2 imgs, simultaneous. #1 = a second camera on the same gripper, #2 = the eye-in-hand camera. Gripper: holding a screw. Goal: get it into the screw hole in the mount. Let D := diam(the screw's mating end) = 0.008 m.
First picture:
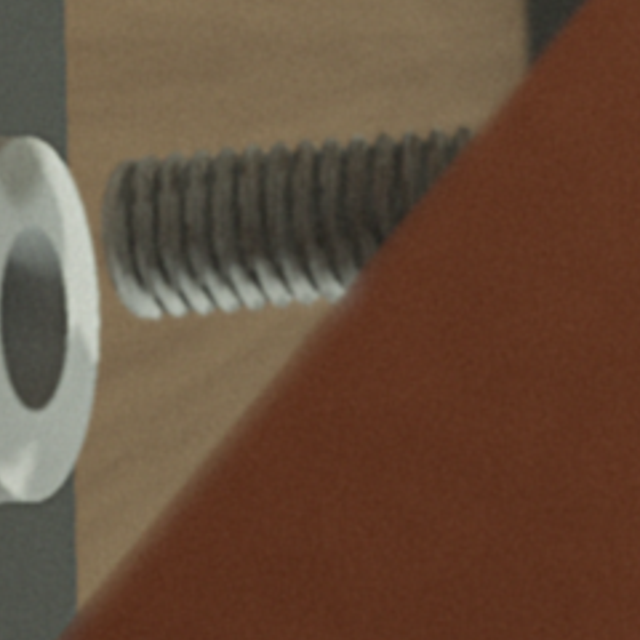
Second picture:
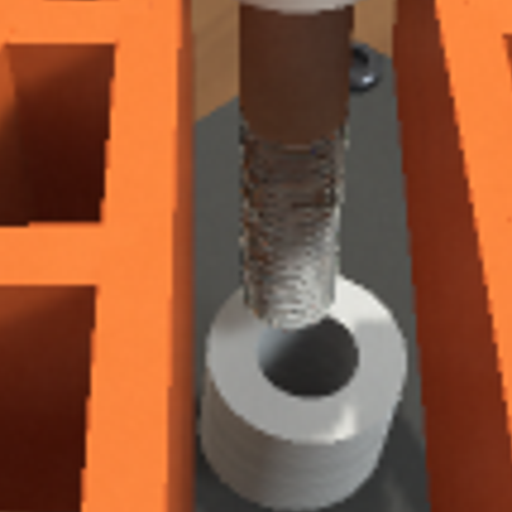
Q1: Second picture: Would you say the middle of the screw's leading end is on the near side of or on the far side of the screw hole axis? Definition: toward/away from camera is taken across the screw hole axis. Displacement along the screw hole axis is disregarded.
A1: far side

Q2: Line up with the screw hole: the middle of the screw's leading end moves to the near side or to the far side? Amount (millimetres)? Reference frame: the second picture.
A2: near side, 2.7 mm

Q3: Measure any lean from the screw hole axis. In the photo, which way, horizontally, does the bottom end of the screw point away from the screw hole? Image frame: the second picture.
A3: Right

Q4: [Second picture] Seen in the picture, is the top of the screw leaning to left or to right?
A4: left

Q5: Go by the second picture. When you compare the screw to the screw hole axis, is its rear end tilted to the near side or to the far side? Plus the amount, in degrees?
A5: near side, 1 degree

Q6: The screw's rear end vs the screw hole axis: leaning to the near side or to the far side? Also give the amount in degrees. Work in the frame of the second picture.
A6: near side, 1 degree
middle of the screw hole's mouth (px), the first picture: (35, 318)
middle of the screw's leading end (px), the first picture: (132, 238)
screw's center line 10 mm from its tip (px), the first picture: (335, 219)
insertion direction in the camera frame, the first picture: [-1.00, 0.03, 0.02]
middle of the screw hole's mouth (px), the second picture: (307, 353)
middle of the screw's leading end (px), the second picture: (288, 293)
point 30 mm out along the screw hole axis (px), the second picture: (356, 129)
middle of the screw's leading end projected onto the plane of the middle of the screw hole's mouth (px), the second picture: (283, 321)
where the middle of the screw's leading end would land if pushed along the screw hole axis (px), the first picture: (38, 241)
